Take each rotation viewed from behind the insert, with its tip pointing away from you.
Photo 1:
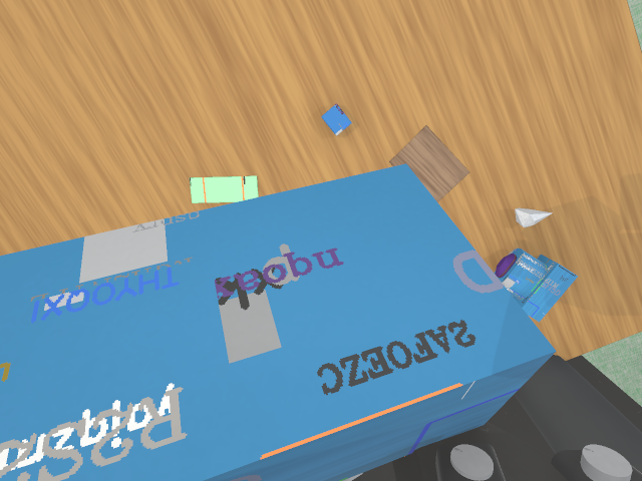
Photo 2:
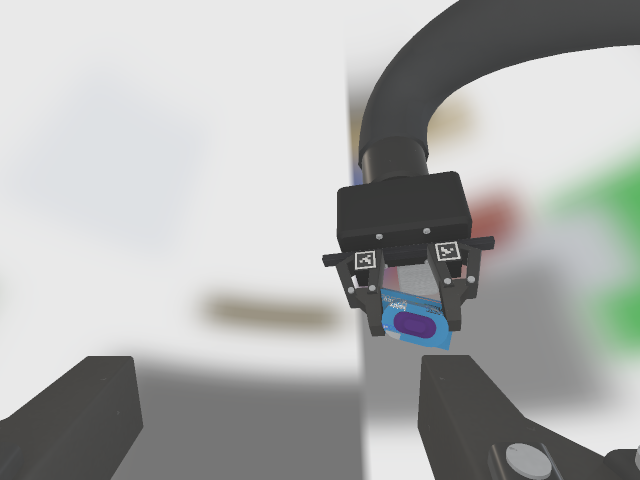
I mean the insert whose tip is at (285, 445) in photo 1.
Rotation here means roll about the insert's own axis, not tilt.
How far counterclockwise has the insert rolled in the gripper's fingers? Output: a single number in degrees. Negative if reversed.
+19
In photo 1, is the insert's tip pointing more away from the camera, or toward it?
away
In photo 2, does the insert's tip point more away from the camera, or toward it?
toward
